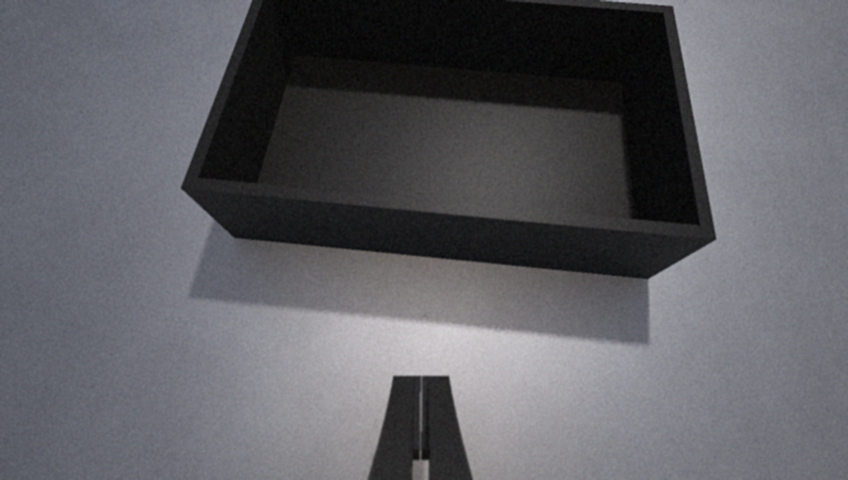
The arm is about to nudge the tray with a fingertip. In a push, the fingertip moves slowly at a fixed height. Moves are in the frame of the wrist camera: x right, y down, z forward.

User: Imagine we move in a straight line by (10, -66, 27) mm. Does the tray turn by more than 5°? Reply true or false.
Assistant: false
